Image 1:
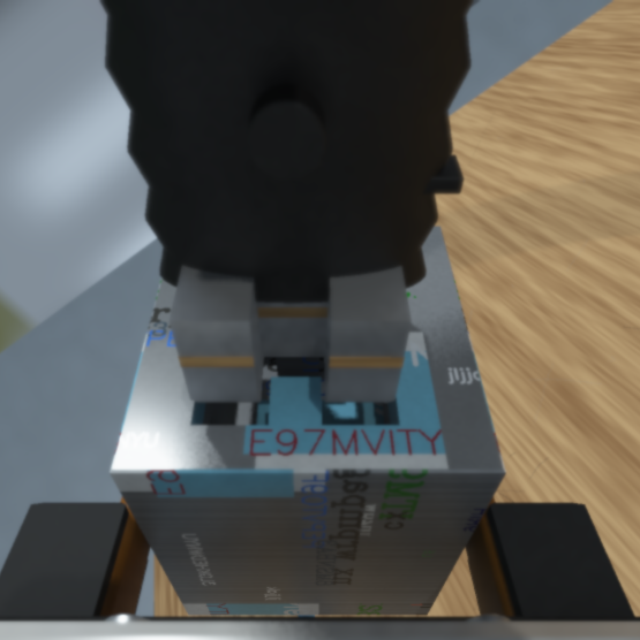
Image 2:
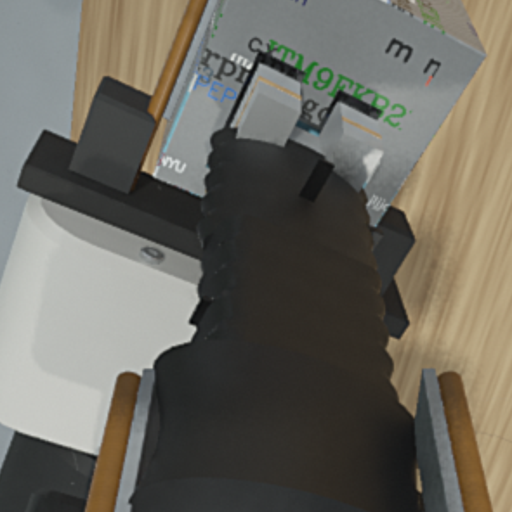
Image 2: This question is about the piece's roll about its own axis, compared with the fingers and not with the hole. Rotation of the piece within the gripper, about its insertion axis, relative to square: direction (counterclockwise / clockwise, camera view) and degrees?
clockwise, 26°
